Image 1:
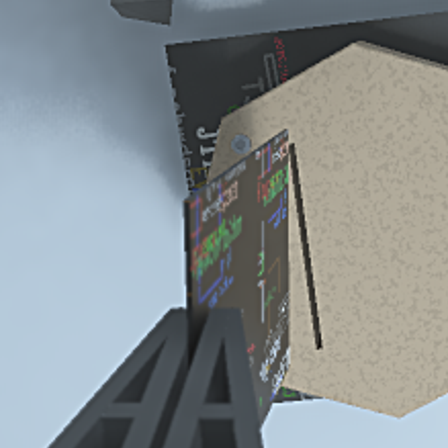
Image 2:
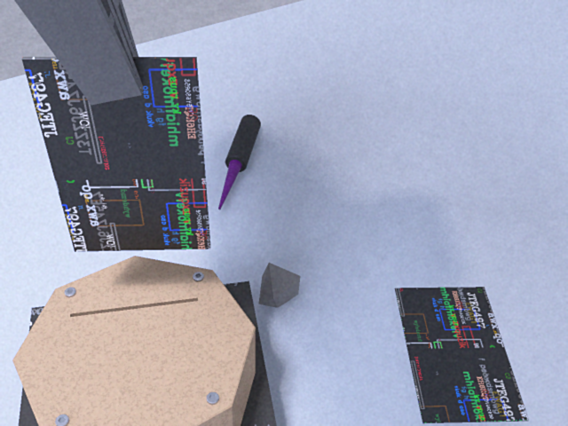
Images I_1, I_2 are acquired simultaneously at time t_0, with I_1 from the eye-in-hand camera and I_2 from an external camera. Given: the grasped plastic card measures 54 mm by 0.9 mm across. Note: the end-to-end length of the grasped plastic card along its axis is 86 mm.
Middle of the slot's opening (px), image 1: [305, 248]
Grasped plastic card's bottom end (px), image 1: [287, 250]
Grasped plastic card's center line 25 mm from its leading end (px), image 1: [267, 279]
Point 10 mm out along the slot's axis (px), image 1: [301, 257]
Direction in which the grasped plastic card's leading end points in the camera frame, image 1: [0.05, -0.23, 0.97]
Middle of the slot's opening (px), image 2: [135, 307]
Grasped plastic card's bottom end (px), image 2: [143, 250]
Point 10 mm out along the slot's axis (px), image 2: [132, 292]
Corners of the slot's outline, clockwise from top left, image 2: [71, 313], [196, 297], [196, 301], [71, 316]
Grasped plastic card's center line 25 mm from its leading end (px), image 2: [135, 203]
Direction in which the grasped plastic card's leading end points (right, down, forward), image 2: [-0.03, 0.75, 0.67]
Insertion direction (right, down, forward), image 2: [-0.03, 0.72, 0.69]
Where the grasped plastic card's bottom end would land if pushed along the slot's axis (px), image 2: [153, 306]
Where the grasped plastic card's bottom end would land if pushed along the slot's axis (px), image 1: [303, 219]

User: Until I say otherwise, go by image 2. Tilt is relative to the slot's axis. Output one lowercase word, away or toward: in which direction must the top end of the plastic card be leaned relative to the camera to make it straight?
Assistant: toward

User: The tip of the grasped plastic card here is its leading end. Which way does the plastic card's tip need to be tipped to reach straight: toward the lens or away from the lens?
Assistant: Away from the lens, by 2°.

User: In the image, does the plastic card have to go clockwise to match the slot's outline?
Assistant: No.

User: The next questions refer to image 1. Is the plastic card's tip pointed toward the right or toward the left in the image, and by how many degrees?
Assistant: Toward the right, 2°

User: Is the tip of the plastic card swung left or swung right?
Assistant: It's swung right.
